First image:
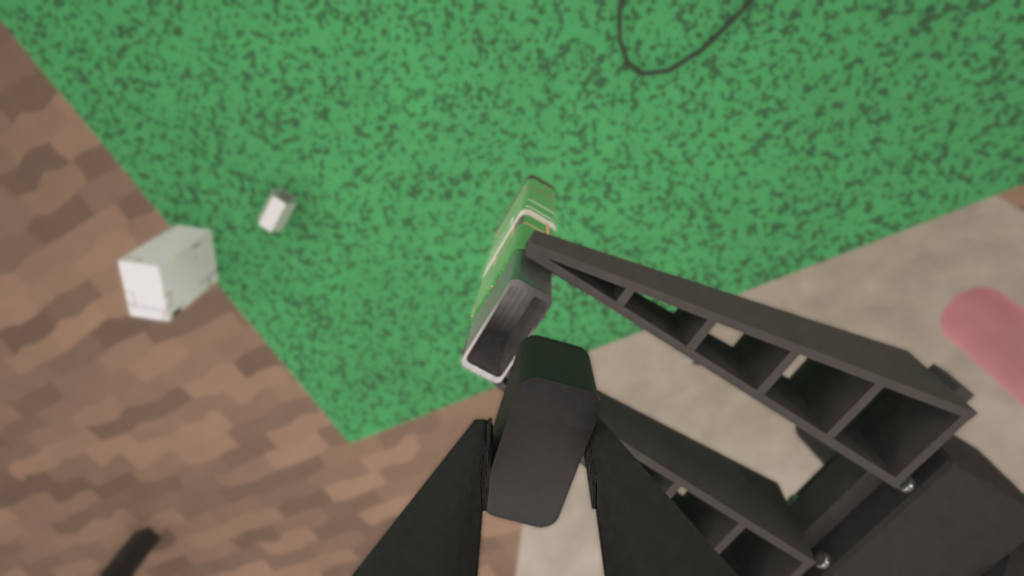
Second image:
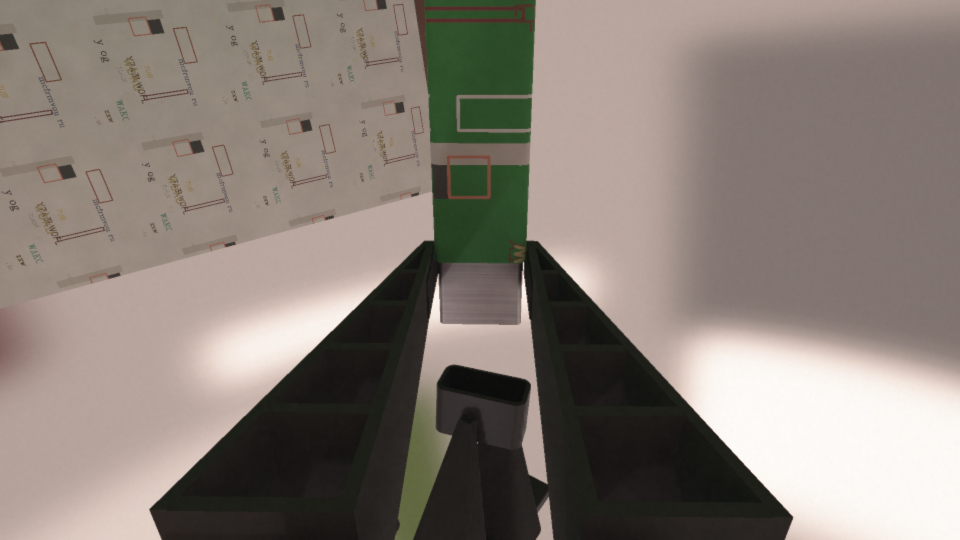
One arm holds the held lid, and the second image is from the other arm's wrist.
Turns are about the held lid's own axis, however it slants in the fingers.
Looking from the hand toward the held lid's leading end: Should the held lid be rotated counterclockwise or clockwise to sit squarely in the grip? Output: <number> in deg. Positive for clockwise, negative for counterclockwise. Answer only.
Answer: -18
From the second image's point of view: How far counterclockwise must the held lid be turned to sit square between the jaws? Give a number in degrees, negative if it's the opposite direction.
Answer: -18
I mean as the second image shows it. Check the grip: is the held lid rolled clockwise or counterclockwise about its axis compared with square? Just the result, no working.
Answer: counterclockwise
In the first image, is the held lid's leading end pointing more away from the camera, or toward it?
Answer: away
